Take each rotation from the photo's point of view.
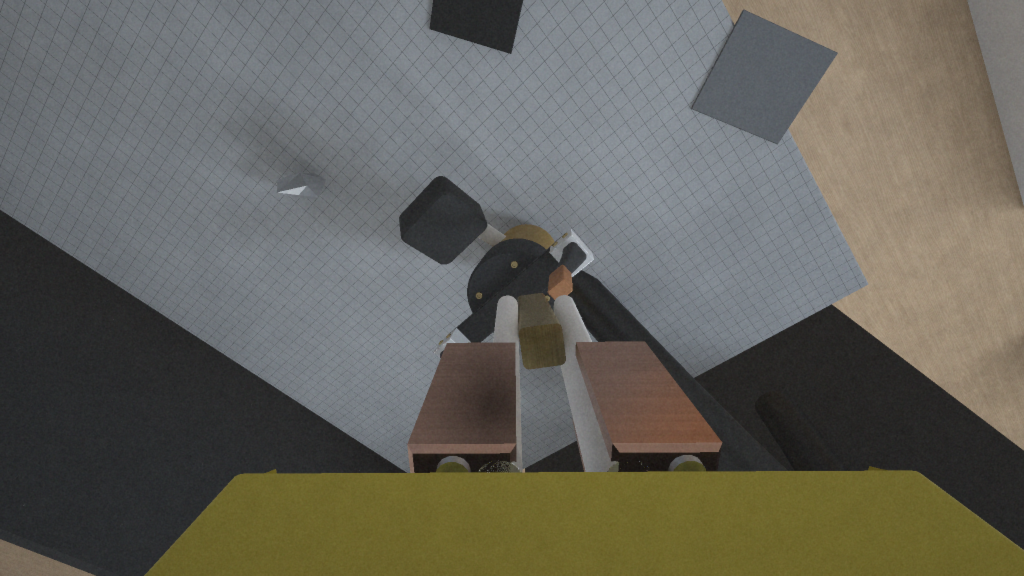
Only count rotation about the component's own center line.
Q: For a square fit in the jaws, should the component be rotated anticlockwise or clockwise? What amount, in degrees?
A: Clockwise, 8°
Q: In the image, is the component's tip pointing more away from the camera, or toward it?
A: Away
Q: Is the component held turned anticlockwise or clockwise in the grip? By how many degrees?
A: Anticlockwise, 8°
